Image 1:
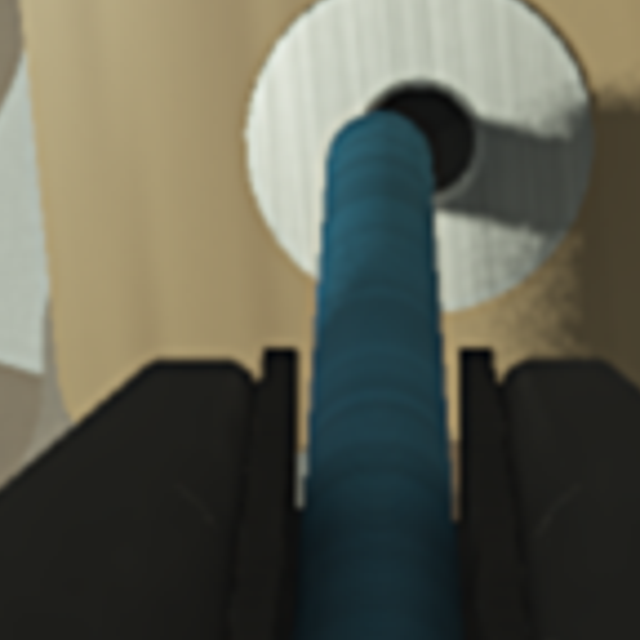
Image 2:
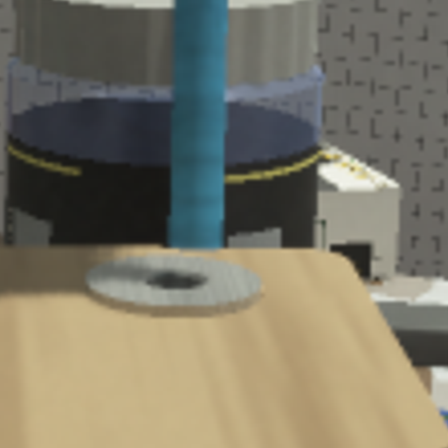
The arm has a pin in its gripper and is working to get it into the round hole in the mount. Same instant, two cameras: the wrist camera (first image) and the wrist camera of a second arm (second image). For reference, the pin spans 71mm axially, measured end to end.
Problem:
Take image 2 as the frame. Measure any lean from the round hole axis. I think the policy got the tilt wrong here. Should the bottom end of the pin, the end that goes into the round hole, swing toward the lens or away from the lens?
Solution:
away
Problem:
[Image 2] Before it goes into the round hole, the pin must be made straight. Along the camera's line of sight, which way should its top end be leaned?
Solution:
Toward the camera
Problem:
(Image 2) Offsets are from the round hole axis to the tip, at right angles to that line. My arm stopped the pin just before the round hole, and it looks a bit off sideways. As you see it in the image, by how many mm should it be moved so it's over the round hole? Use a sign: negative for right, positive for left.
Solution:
+2.4 mm
